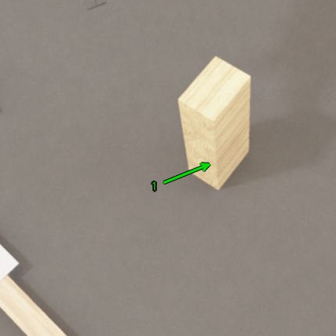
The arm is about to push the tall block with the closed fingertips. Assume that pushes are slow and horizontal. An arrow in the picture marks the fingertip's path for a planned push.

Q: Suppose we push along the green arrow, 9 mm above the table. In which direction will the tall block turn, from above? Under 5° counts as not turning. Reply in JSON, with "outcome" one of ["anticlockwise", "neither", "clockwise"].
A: {"outcome": "neither"}
